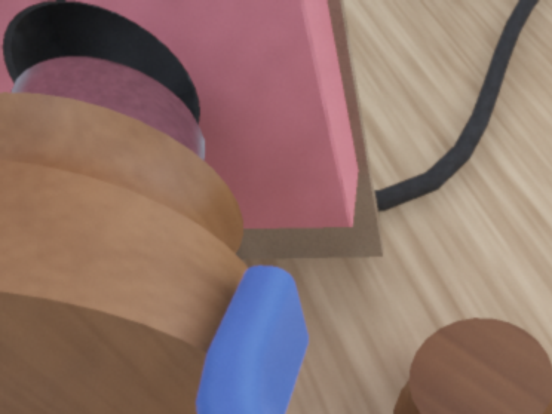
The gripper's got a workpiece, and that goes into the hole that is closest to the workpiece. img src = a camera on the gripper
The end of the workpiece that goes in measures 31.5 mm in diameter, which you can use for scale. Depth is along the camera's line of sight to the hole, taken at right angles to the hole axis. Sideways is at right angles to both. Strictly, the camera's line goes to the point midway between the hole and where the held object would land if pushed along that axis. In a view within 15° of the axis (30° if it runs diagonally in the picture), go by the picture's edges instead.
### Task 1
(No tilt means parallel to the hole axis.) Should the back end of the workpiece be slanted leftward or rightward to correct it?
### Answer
It should be slanted leftward.

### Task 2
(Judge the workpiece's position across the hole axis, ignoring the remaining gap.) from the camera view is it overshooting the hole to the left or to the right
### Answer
to the right

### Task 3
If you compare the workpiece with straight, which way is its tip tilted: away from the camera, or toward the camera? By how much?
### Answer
Toward the camera, 3 degrees

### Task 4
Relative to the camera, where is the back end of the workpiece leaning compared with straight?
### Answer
Away from the camera

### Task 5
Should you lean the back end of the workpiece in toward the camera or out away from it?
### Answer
toward
